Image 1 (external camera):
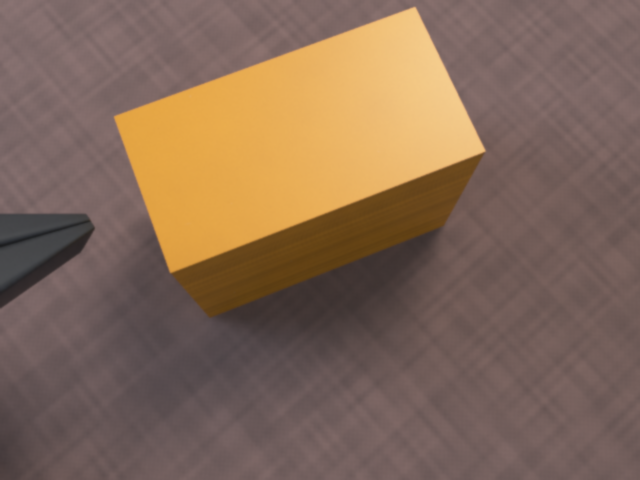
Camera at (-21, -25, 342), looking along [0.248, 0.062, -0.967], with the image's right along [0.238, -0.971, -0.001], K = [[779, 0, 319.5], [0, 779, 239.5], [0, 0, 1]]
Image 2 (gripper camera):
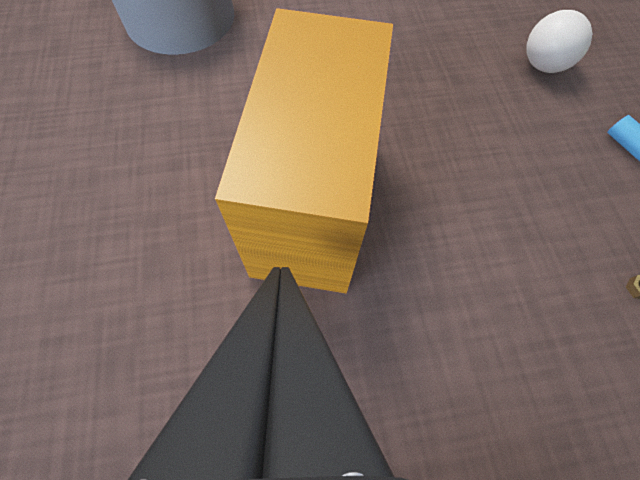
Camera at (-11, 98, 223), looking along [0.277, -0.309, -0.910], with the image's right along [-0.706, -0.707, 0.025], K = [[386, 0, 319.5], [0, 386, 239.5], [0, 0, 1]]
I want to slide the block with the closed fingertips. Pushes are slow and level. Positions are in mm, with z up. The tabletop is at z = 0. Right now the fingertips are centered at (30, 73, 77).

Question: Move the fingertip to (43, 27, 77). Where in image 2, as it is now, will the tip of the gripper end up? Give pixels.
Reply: (338, 194)

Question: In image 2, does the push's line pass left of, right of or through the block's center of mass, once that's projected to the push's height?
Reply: Right of it

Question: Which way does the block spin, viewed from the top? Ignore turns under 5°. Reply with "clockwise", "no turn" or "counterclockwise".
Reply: counterclockwise

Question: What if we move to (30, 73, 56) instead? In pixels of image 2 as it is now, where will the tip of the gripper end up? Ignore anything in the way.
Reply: (285, 299)

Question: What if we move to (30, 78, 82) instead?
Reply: (270, 289)
